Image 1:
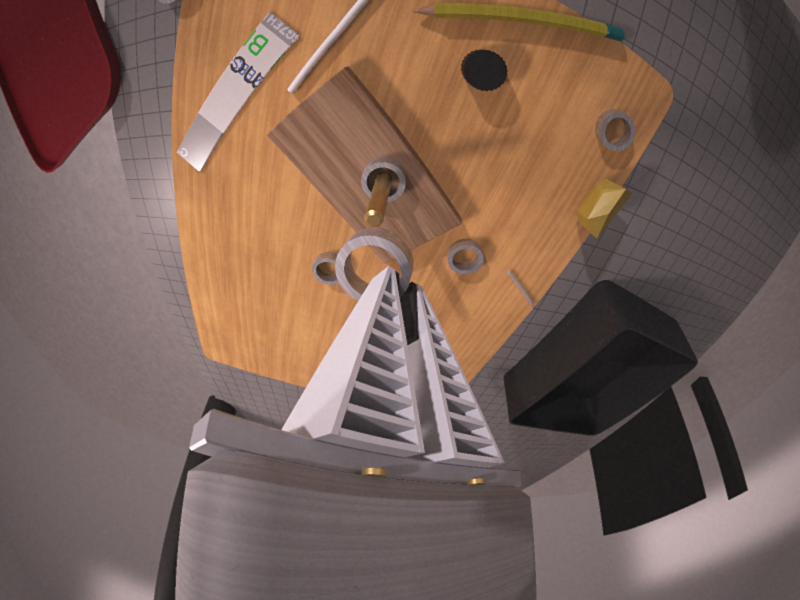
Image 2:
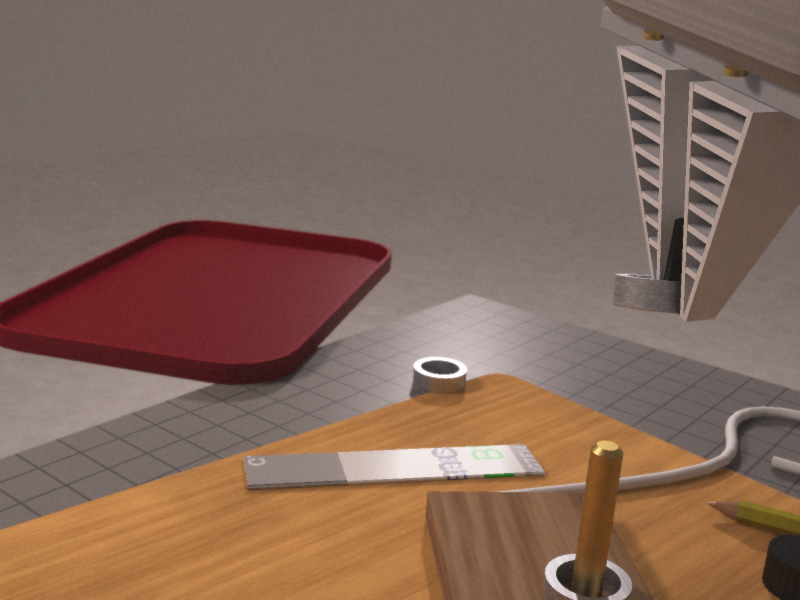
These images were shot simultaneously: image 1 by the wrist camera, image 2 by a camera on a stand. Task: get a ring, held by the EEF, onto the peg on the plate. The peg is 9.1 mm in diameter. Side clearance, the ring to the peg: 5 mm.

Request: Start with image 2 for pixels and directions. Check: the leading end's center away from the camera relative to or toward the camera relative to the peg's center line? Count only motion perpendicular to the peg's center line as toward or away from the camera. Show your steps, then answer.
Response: Image 2: leading end at [660, 308], peg at [607, 445]
Image 1: leading end at [377, 261], peg at [373, 220]
Let g be the gap along the axis, d the offset away from image 2's camera, and s the offset to the right in image 2
s ≈ 8.3 mm
In image 2 it looks 38.6 mm out along the axis: 0.9 g + 0.43 d - 0.01 s = 38.6
In image 1 it looks 13.6 mm out along the axis: 0.52 g - 0.75 d - 0.41 s = 13.6
Solving: g = 40.4 mm, d = 5.4 mm
Answer: Away
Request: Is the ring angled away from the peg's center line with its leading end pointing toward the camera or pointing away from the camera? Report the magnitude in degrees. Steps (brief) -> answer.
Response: Leading end at [660, 308]
10 mm back along its center line: [663, 271]
If it were straight, that would be at [665, 273]
The difference has a component of 2.2 px away from the camera
At about 0.97 px/mm, that's 2.2 / 0.97 = 2.3 mm
Its back end leans asin(2.3 / 10) = 13° that way, so its leading end points toward the camera
Answer: Toward, 13°
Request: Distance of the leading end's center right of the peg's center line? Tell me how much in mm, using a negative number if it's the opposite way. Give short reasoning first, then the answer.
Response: Leading end at [660, 308], peg at [607, 445]
Gap along the axis ≈ 40.3 mm
Pushed straight on, it lands at [638, 443]
Its miss has a component of 30.3 px right
Scale that way ≈ 3.66 px/mm
Offset = 30.3 / 3.66 = 8.3 mm
Answer: 8.3
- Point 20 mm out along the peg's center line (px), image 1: [367, 244]
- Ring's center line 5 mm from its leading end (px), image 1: [374, 268]
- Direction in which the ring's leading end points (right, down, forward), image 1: [0.16, -0.53, 0.83]
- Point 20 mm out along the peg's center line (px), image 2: [617, 379]
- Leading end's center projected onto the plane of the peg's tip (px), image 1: [387, 207]
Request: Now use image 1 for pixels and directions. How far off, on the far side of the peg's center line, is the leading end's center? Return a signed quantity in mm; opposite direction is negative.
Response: -8.3
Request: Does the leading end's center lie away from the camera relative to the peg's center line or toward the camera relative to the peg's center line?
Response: Toward
